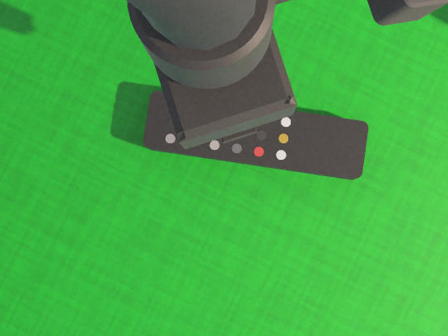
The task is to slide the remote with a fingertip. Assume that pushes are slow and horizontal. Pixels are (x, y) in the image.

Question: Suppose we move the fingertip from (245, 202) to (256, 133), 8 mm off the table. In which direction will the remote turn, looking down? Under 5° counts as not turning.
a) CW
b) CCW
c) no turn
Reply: c
